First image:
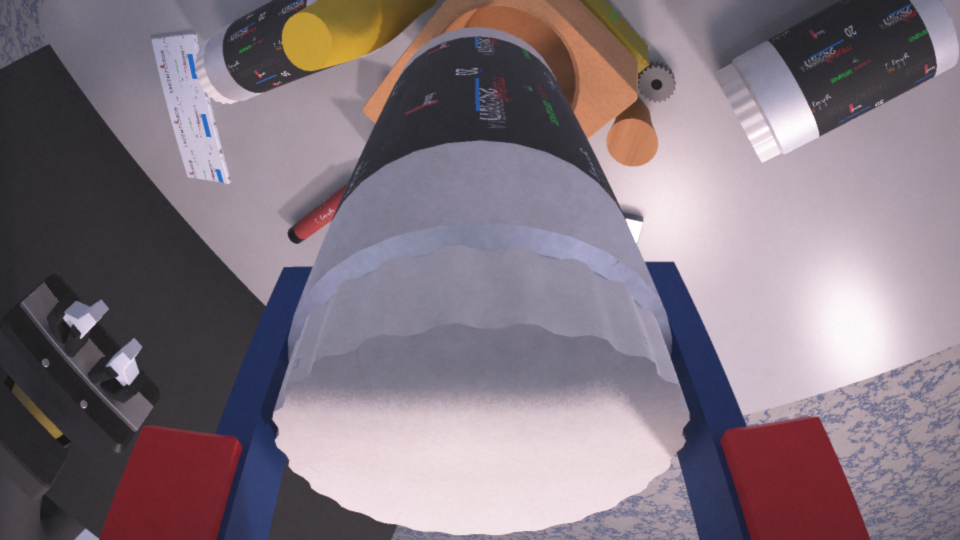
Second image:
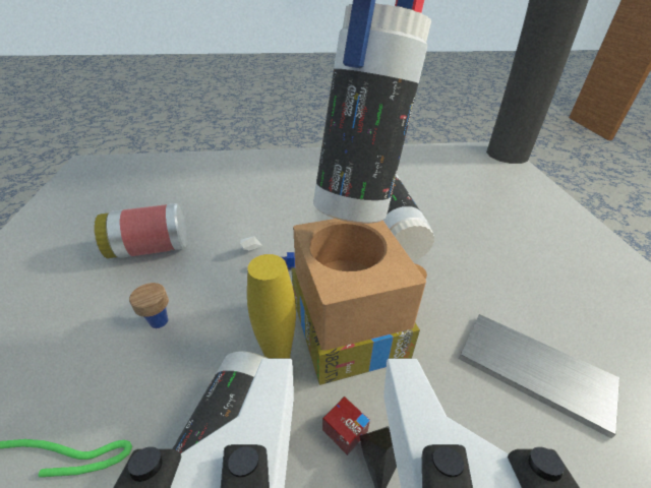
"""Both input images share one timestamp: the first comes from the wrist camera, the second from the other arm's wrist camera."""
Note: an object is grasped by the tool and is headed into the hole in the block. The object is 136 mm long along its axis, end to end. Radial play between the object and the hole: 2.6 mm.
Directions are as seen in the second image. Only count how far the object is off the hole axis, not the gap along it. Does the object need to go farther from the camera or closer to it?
Closer to the camera, by 1.3 mm.
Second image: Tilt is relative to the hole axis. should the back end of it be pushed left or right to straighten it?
left
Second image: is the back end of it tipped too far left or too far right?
right
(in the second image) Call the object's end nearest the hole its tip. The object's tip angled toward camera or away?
toward
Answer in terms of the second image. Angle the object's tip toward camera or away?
away
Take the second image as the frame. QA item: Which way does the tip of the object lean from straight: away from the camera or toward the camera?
The tip leans 16° toward the camera.
